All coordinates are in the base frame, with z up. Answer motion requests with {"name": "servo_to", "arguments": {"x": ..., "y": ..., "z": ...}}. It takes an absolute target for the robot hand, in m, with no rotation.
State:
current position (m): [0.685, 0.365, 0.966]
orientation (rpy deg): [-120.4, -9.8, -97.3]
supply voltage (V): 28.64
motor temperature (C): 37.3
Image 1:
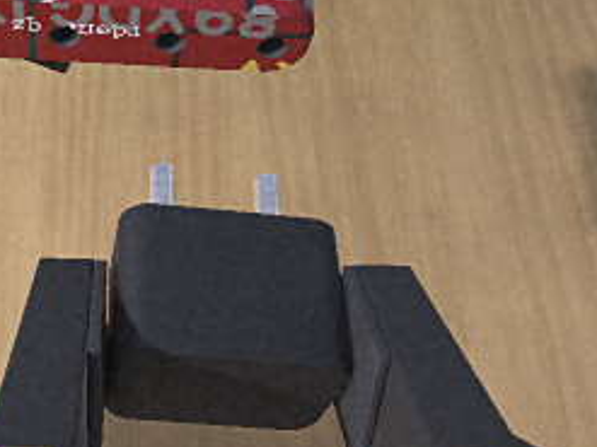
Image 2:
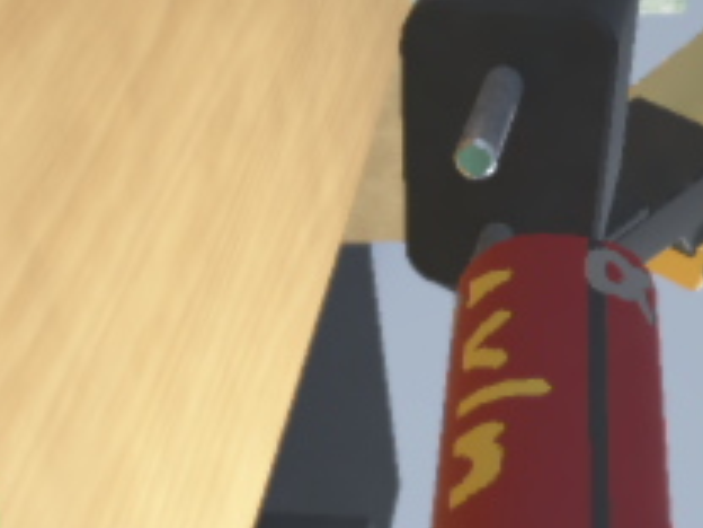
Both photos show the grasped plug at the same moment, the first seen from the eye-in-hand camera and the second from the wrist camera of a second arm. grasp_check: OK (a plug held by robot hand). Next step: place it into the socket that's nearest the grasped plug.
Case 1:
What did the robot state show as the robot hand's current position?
[0.685, 0.365, 0.966]
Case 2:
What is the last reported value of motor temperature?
37.3 C
